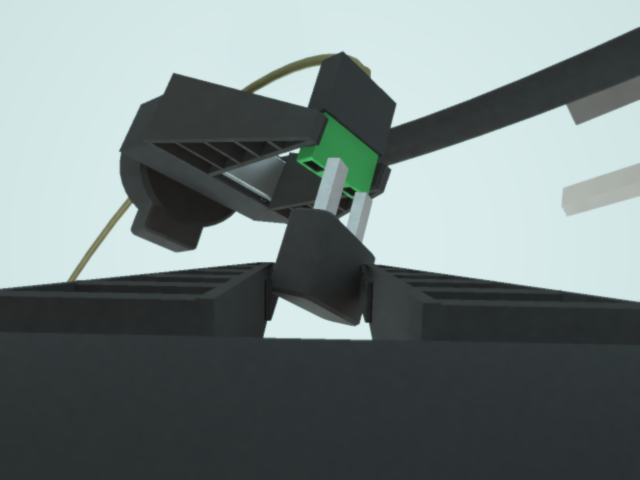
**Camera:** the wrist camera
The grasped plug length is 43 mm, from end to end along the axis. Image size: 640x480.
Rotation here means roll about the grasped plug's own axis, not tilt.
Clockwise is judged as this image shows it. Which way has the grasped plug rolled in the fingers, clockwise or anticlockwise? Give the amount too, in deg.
Anticlockwise, 27°
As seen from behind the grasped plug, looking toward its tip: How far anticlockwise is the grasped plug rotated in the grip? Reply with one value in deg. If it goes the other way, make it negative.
27
